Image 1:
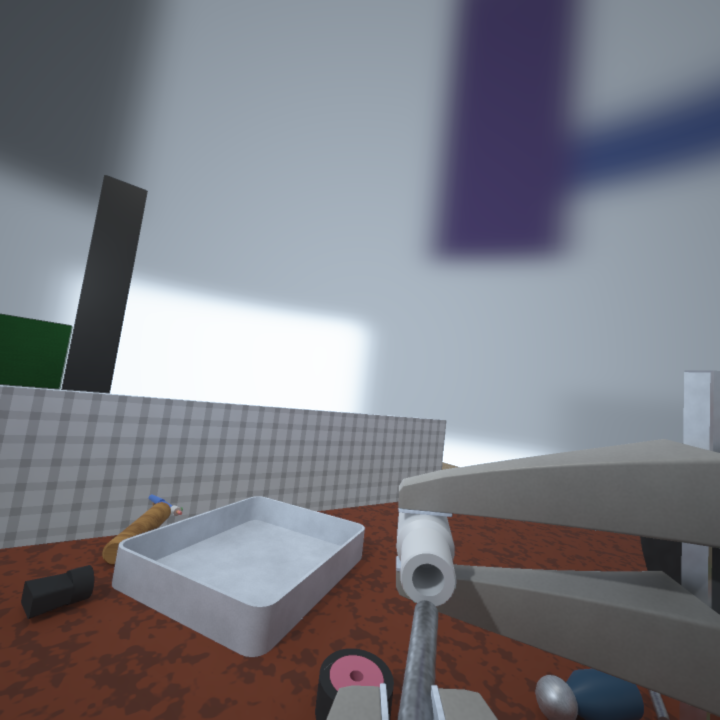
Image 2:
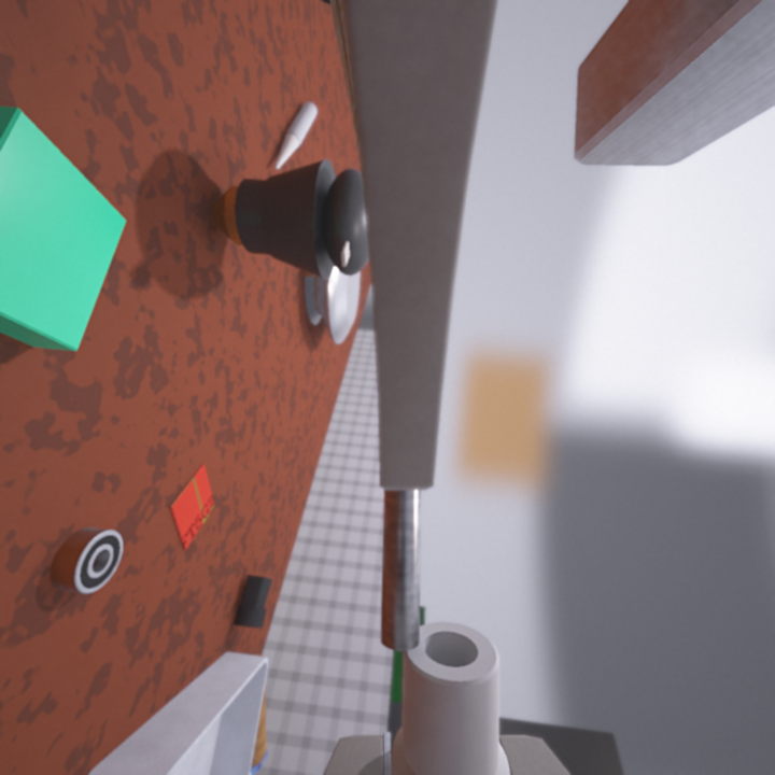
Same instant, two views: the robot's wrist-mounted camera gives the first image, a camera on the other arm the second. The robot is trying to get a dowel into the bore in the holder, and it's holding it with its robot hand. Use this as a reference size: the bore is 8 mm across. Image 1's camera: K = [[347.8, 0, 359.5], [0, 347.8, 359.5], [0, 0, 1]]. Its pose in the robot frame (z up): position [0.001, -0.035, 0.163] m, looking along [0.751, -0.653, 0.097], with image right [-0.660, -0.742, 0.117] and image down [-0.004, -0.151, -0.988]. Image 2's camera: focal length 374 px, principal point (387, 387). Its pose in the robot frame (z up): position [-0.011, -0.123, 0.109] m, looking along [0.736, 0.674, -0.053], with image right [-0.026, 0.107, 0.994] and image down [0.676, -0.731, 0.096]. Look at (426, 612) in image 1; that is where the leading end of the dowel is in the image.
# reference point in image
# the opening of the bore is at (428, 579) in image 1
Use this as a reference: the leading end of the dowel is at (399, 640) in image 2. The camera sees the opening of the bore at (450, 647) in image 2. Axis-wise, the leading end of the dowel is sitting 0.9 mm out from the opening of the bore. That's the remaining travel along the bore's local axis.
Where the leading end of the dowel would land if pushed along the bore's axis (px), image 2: (399, 646)
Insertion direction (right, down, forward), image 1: [0.14, 0.03, 0.99]
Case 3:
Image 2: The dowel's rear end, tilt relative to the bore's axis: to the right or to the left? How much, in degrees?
0°
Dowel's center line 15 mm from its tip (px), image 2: (401, 533)
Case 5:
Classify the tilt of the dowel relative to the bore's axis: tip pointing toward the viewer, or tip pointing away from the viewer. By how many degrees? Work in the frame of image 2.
7° toward
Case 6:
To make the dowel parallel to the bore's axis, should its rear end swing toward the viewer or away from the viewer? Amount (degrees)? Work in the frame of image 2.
7° toward
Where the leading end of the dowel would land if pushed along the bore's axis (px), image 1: (426, 610)
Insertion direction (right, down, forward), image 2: [-0.02, 1.00, -0.03]
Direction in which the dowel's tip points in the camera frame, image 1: [0.25, 0.04, 0.97]
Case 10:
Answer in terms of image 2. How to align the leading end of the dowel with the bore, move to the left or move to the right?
Right
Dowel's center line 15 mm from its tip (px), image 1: (421, 660)
